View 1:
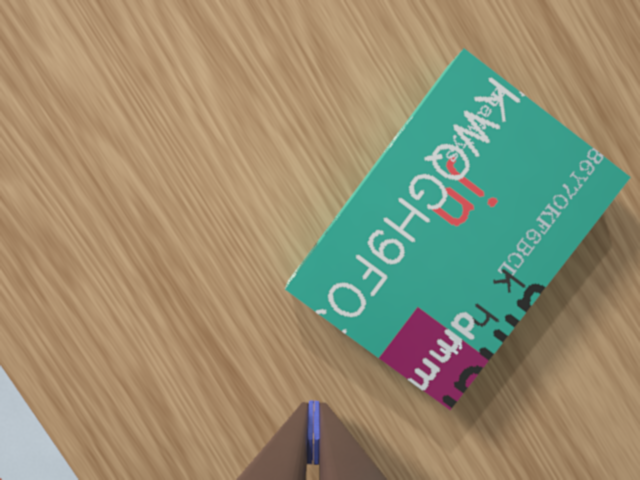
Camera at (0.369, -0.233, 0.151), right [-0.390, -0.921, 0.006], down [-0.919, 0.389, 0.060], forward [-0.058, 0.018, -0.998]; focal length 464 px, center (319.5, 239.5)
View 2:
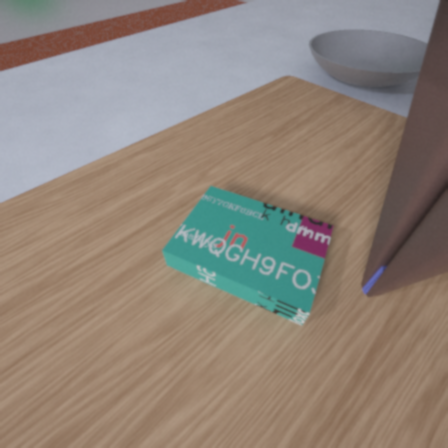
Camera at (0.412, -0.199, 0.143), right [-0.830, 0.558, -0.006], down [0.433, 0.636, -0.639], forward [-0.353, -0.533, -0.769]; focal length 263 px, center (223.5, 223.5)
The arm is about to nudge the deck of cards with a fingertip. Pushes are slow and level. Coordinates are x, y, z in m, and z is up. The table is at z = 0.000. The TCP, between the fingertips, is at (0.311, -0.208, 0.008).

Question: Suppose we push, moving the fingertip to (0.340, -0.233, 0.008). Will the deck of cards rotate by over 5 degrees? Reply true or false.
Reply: true

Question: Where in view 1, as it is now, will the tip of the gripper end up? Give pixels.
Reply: (351, 296)

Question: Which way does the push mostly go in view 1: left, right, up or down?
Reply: up

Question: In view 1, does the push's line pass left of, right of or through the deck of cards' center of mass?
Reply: Left of it

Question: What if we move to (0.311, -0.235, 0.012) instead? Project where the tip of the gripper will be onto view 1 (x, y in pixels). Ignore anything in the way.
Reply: (397, 382)
